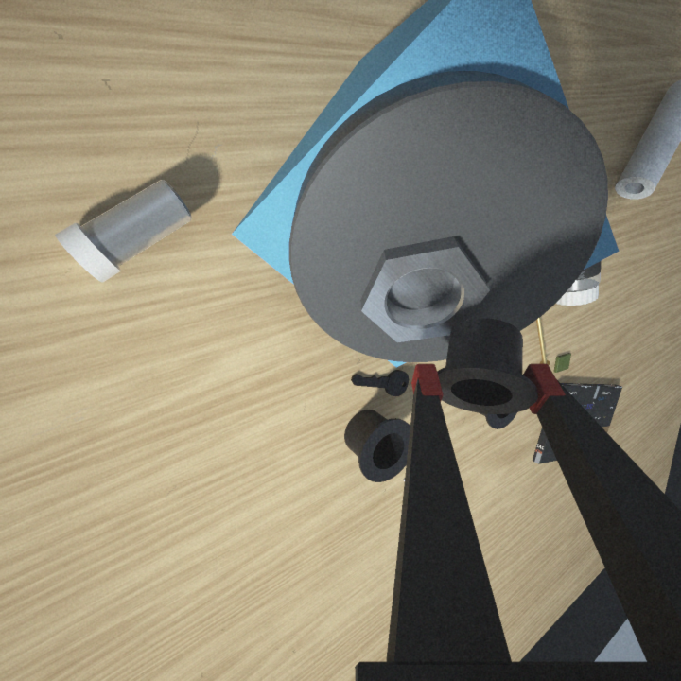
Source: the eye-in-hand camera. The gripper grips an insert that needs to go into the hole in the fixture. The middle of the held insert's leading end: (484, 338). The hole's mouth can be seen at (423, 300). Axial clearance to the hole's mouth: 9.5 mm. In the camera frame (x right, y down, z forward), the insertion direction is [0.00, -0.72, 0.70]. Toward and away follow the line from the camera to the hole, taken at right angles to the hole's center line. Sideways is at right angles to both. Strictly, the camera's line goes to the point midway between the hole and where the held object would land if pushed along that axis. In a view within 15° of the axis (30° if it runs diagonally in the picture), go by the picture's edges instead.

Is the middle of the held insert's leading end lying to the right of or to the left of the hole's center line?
Right
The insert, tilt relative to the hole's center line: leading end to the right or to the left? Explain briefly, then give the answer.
Leading end at (484, 338)
20 mm back along its center line: (482, 375)
If it were straight, that would be at (498, 371)
The difference has a component of 16.7 px to the left
At about 2.42 px/mm, that's 16.7 / 2.42 = 6.9 mm
Its tail end leans asin(6.9 / 20) = 20° that way, so its leading end points to the right
Answer: Right
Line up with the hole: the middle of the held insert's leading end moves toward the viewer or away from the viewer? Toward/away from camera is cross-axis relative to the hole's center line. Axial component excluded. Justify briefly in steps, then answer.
Leading end at (484, 338), hole at (423, 300)
Gap along the axis ≈ 9.5 mm
Pushed straight in, it lands at (479, 325)
Its miss has a component of 40.7 px away from the viewer
Scale that way ≈ 1.47 px/mm
Offset = 40.7 / 1.47 = 27.7 mm
Answer: Toward
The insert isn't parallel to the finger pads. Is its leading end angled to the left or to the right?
Right
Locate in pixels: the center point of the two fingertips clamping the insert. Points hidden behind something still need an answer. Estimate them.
(477, 373)
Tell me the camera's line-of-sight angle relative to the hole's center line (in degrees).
41°
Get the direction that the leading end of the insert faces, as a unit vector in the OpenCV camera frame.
[0.28, -0.82, 0.50]
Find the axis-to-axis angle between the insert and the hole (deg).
21°
